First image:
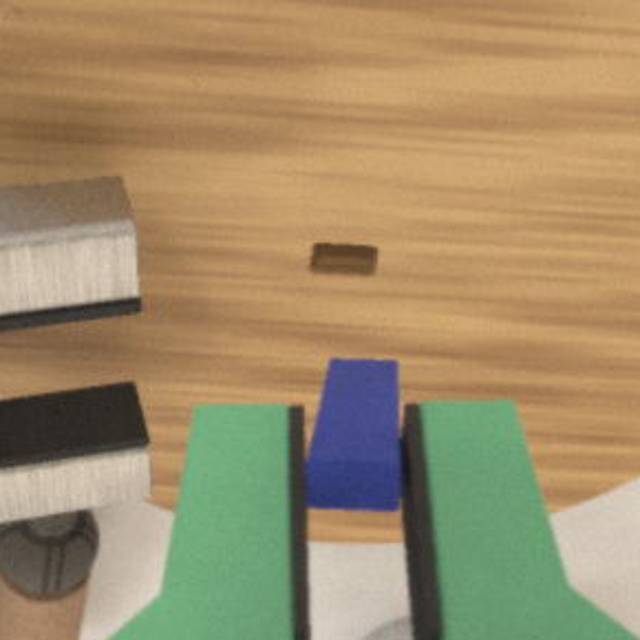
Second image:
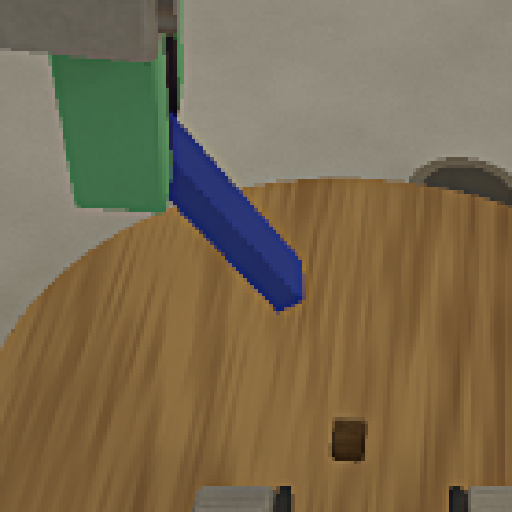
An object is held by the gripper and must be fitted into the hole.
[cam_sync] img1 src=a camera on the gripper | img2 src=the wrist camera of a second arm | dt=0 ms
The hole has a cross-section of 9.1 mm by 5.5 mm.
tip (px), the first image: [363, 377]
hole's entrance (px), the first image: [344, 260]
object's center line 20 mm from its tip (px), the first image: [358, 422]
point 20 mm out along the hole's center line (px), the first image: [351, 366]
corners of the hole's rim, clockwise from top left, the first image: [313, 243], [379, 247], [373, 277], [309, 273]
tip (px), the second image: [289, 286]
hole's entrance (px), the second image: [348, 438]
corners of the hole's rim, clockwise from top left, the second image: [333, 416], [367, 420], [363, 461], [328, 457]
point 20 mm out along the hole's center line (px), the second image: [355, 348]
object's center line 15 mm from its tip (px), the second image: [224, 215]
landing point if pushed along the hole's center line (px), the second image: [288, 434]
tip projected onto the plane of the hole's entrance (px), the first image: [350, 205]

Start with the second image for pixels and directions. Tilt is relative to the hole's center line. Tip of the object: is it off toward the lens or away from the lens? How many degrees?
Away from the lens, 8°

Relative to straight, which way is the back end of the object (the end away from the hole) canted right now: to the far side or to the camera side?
Camera side

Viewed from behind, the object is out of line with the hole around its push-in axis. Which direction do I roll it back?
Clockwise

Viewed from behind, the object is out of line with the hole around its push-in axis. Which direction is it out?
Counterclockwise

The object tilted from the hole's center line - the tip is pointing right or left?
right

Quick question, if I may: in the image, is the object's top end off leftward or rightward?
It is off 34° leftward.

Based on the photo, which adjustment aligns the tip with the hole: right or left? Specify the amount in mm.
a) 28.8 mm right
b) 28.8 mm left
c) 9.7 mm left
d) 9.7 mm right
d

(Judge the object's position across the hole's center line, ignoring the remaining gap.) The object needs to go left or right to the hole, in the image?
Right

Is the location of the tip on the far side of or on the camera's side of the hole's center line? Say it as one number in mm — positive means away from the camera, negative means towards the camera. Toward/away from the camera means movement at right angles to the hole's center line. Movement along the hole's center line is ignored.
0.2

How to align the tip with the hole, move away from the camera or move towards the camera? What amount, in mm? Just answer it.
0.2 mm towards

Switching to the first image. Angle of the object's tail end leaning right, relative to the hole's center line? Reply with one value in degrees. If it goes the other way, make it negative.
-2

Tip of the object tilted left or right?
Right

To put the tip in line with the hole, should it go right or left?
left

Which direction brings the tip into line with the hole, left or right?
left
